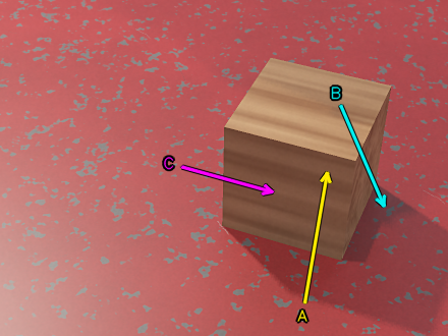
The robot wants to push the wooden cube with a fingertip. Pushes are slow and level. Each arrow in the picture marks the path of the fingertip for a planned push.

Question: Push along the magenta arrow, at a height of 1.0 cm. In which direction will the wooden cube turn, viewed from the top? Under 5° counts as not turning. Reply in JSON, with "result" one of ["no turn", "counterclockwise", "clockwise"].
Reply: {"result": "counterclockwise"}
